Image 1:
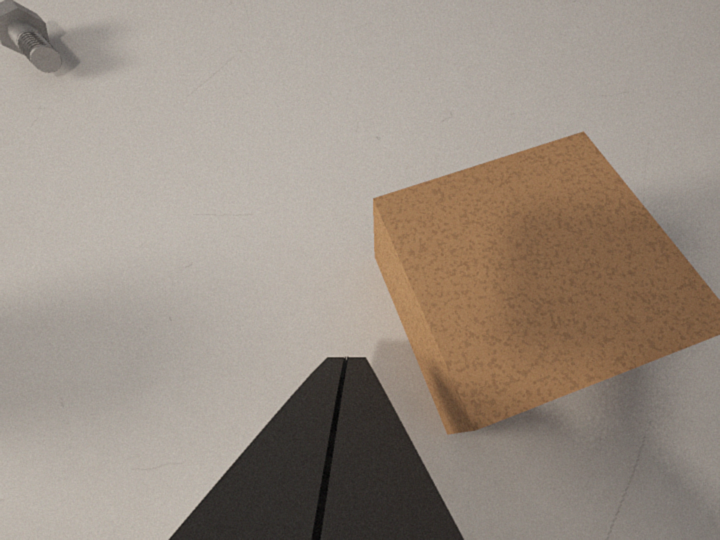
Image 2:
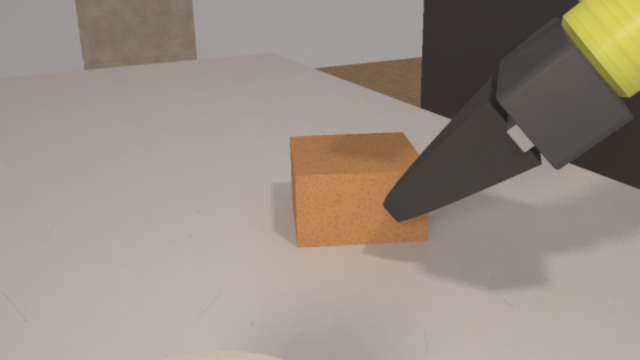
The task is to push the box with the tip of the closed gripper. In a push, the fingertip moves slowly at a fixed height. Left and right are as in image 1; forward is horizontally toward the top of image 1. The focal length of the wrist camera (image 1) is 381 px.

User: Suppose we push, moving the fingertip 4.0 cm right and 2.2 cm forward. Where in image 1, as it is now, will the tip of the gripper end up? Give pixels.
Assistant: (464, 304)

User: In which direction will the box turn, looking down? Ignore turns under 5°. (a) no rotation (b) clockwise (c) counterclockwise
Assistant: a

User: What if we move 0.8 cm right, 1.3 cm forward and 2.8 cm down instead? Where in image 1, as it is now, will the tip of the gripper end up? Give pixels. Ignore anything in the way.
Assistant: (374, 351)

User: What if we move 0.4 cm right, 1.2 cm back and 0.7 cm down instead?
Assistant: (359, 413)
